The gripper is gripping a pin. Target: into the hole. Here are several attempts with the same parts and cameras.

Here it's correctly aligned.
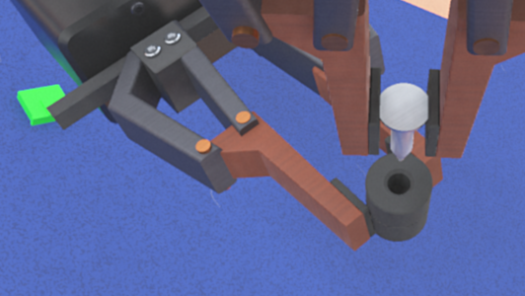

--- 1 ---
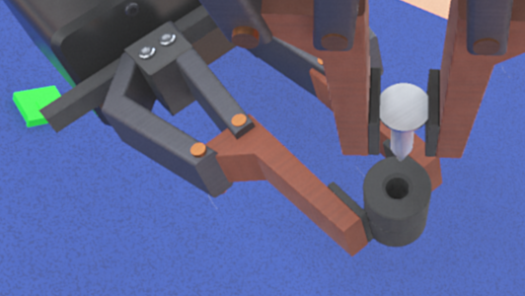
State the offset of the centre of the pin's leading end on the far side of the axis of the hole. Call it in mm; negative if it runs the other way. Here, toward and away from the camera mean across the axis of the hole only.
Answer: 3
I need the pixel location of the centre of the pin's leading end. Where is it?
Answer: (400, 159)
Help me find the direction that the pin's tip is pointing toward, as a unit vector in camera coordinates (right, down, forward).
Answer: [-0.02, 0.38, 0.92]

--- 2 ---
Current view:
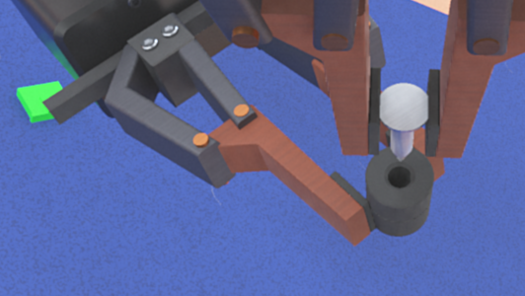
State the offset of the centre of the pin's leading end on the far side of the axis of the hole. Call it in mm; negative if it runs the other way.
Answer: 0
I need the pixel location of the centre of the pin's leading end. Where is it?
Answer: (400, 159)
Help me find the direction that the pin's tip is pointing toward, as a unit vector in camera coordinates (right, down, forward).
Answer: [-0.02, 0.38, 0.92]

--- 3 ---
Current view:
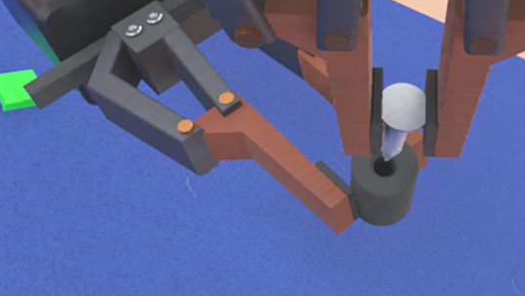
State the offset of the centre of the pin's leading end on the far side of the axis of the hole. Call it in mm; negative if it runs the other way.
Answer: -4
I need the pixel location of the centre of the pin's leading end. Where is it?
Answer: (386, 159)
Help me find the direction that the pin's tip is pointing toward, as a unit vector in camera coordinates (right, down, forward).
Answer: [-0.15, 0.38, 0.91]

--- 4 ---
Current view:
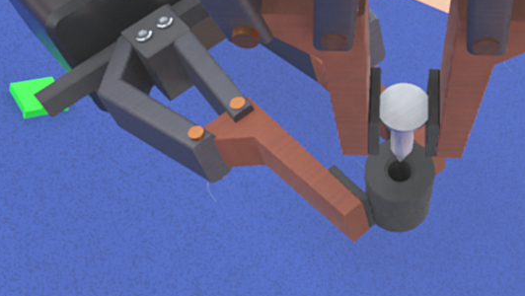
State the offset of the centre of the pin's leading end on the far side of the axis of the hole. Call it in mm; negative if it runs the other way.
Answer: 0
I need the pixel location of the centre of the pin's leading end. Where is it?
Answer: (400, 159)
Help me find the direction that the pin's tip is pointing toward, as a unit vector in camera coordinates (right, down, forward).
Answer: [-0.02, 0.38, 0.92]

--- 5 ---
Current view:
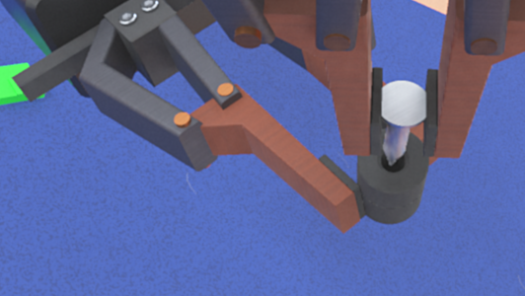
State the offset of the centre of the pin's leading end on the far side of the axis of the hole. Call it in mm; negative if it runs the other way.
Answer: -1
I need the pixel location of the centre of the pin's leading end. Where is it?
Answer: (391, 163)
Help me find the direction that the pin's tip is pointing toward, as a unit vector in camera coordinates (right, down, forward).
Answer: [-0.10, 0.45, 0.89]

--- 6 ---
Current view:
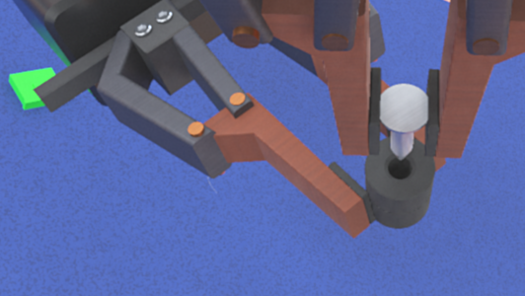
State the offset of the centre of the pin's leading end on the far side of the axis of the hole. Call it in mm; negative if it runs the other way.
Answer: 0
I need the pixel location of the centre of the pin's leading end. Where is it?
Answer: (400, 158)
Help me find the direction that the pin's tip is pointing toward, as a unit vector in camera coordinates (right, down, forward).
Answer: [-0.02, 0.36, 0.93]
